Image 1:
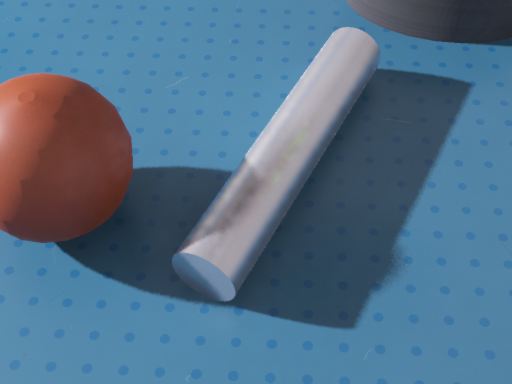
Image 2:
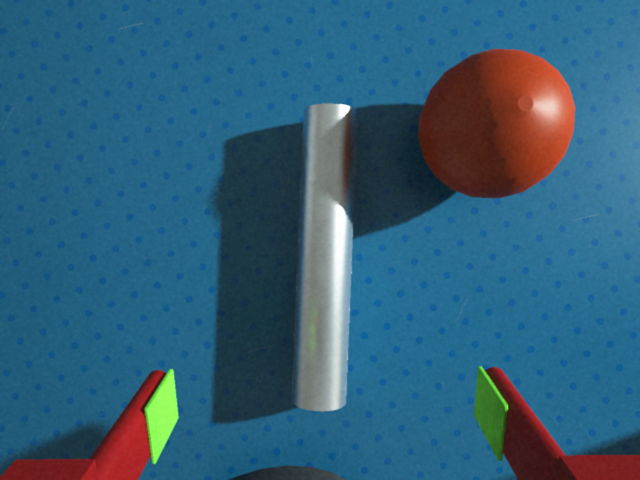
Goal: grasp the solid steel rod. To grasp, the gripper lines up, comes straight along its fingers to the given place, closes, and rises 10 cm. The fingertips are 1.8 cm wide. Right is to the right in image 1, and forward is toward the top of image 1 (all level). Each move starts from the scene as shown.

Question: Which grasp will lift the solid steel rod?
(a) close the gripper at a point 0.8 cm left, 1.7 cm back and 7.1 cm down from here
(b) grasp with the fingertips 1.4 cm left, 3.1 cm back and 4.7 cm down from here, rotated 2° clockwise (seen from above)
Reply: (a)
